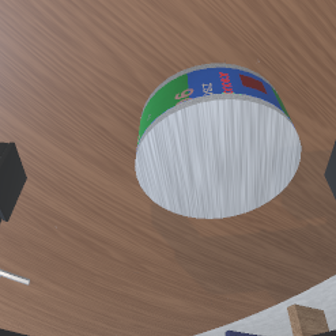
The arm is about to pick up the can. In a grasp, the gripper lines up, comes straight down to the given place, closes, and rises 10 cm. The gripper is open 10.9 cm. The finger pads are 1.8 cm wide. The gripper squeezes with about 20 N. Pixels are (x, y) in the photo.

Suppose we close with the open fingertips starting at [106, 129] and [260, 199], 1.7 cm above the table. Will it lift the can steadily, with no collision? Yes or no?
Yes
